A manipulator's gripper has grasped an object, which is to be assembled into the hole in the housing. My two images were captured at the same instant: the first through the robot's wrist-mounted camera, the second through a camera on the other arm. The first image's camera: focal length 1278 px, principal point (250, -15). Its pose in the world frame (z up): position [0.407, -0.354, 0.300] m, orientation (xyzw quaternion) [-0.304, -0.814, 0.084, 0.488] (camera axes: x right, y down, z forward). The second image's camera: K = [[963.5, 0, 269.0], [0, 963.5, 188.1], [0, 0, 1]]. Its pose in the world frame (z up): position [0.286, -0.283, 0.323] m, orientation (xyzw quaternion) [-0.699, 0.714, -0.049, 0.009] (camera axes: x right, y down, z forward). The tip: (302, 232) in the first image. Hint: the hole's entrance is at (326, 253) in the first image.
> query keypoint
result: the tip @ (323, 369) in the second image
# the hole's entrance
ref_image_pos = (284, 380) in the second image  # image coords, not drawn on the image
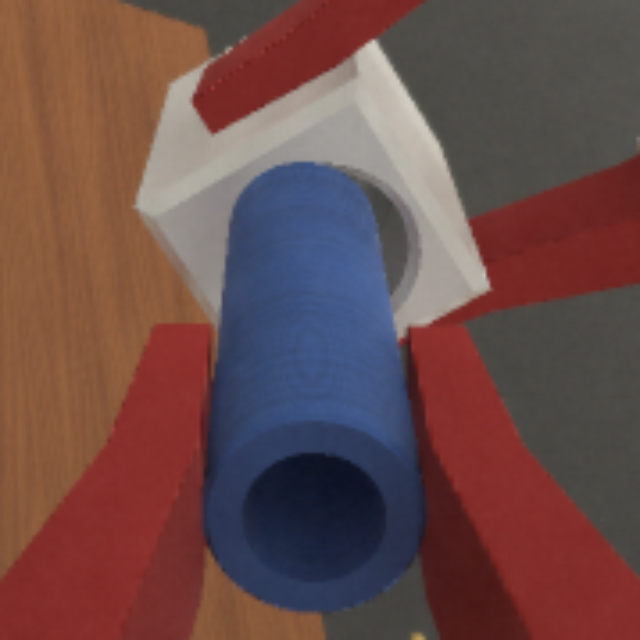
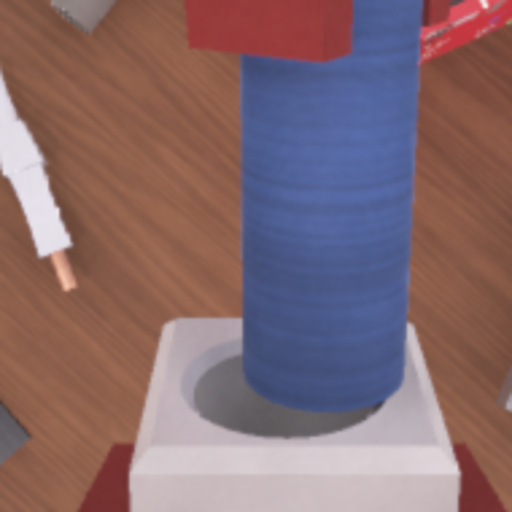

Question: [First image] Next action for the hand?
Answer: Shift the object 3 mm right and 4 mm away from the camera. Then push it straight in.

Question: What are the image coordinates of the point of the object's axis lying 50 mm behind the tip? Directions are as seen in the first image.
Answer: (311, 442)

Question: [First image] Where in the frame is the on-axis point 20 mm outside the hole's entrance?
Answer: (332, 323)

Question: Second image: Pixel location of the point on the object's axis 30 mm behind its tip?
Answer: (327, 133)

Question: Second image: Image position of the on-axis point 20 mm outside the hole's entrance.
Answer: (285, 227)

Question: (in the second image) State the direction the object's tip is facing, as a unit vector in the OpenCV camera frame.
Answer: [0.00, 0.95, 0.31]

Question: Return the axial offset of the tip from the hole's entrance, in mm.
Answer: 1 mm

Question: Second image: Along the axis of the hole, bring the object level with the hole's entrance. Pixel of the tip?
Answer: (323, 376)

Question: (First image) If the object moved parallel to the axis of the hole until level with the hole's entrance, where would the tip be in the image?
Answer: (302, 229)
